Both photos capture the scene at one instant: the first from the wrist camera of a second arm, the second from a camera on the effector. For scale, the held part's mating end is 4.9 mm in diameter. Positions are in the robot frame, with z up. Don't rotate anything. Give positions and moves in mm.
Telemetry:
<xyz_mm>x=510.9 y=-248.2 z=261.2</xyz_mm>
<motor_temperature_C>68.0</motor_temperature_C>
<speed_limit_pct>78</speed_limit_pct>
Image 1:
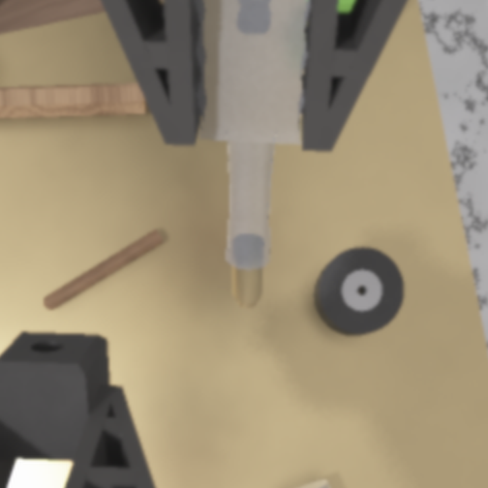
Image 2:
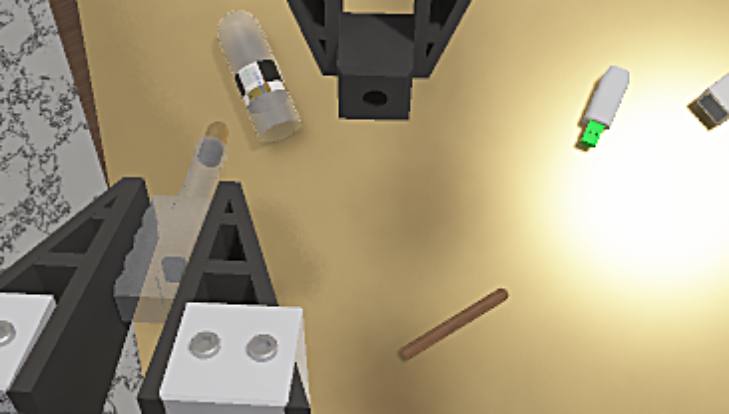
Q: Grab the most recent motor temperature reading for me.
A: 68.0 C

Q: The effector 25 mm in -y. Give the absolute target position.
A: x=510.9 y=-273.2 z=261.2
